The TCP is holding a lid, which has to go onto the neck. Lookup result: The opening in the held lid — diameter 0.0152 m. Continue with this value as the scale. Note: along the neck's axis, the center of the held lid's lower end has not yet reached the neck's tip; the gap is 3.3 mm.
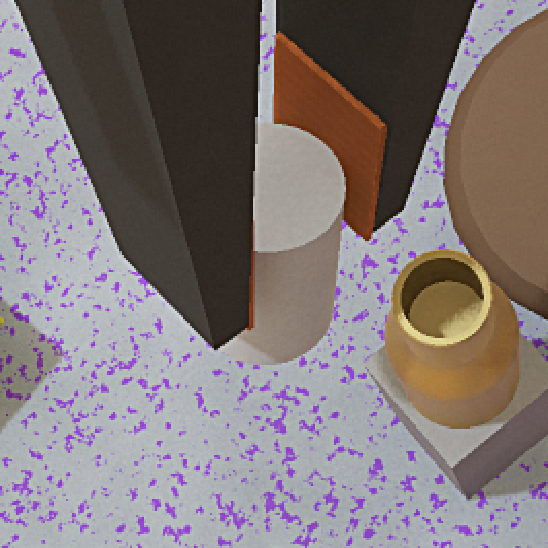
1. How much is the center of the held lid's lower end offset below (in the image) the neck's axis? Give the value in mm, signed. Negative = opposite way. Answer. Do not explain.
+0.8

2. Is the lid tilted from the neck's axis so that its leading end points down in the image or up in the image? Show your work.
Leading end at [264, 306]
20 mm back along its center line: [266, 218]
If it were straight, that would be at [233, 269]
The difference has a component of 52.0 px up in the image
At about 8.22 px/mm, that's 52.0 / 8.22 = 6.3 mm
Its top leans asin(6.3 / 20) = 18° that way, so its leading end points down in the image
Final answer: Down

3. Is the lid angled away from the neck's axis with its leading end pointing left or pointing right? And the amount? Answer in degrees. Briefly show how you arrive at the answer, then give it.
Leading end at [264, 306]
20 mm back along its center line: [266, 218]
If it were straight, that would be at [233, 269]
The difference has a component of 30.2 px right
At about 8.3 px/mm, that's 30.2 / 8.3 = 3.6 mm
Its top leans asin(3.6 / 20) = 10° that way, so its leading end points left
Final answer: Left, 10°

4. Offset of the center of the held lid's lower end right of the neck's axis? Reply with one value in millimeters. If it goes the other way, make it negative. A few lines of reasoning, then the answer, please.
Leading end at [264, 306], neck at [441, 297]
Gap along the axis ≈ 3.3 mm
Pushed straight on, it lands at [269, 311]
Its miss has a component of 172.9 px left
Scale that way ≈ 7.51 px/mm
Offset = 172.9 / 7.51 = 23.0 mm
Final answer: -23.0

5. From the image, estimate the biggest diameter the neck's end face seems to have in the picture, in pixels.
102 px

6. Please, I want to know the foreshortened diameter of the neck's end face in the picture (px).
97 px

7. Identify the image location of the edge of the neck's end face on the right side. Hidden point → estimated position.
[493, 295]

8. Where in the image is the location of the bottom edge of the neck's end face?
[442, 346]

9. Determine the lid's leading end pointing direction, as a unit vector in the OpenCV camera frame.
[0.01, 0.44, 0.90]

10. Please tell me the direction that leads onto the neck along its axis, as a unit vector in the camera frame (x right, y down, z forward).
[0.20, 0.13, 0.97]

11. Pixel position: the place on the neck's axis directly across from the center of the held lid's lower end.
[440, 291]

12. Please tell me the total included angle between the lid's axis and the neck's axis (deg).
21°
